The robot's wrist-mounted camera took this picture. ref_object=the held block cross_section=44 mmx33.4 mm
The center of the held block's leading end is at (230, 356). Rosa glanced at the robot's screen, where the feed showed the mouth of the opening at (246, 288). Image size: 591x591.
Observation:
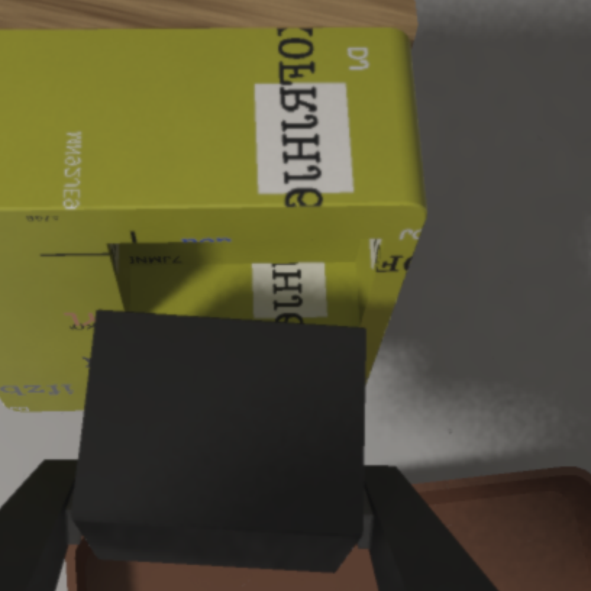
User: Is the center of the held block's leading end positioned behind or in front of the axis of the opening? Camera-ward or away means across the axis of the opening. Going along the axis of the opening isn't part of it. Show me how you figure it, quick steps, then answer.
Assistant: Leading end at (230, 356), opening at (246, 288)
Gap along the axis ≈ 10.9 mm
Pushed straight in, it lands at (229, 301)
Its miss has a component of 11.8 px away from the viewer
Scale that way ≈ 2.44 px/mm
Offset = 11.8 / 2.44 = 4.8 mm
So: behind
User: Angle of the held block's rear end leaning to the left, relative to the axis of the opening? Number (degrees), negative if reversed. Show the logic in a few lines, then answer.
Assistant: Leading end at (230, 356)
30 mm back along its center line: (219, 520)
If it were straight, that would be at (234, 521)
The difference has a component of 14.9 px to the left
At about 5.93 px/mm, that's 14.9 / 5.93 = 2.5 mm
Its rear end leans asin(2.5 / 30) = 5° that way, so its leading end points to the right
So: 5
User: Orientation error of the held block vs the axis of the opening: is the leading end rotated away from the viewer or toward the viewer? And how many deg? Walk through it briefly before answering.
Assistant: If it were straight, the held block would be seen about 68° from end-on
It's seen about 68° from end-on
Its rear end leans 68 - 68 = 0°
So: 0 deg
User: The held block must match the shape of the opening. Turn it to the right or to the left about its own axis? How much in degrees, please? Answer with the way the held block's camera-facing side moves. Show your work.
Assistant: Across its leading end, its midline runs from (109, 348) to (350, 364)
Matched to the opening, that would run from (110, 349) to (350, 363)
So it's rolled about 1° to the right
So: left, 1 deg
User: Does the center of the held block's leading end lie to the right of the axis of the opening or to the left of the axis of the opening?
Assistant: left
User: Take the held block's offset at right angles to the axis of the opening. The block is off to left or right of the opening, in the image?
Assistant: Left
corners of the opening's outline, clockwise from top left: (106, 243), (385, 238), (360, 326), (129, 330)
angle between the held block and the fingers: 50 deg
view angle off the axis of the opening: 64 deg
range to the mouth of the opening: 17.0 cm
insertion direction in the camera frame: [-0.03, -0.94, 0.33]
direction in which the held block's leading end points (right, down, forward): [0.05, -0.94, 0.33]
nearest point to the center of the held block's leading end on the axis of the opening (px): (247, 345)
